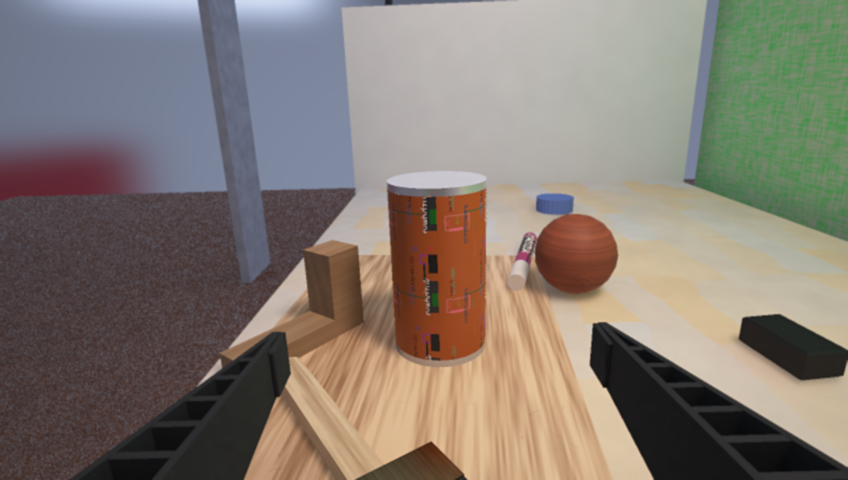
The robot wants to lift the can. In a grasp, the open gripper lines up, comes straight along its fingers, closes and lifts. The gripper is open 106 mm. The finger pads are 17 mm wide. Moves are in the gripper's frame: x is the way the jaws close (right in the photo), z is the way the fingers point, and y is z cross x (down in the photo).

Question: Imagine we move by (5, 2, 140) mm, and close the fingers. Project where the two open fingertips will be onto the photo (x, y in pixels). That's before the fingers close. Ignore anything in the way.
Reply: (357, 240) and (524, 235)

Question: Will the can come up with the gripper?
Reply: No.

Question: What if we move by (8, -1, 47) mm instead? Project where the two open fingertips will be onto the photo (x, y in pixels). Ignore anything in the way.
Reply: (335, 295) and (573, 288)

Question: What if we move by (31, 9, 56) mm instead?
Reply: (388, 305) and (614, 298)
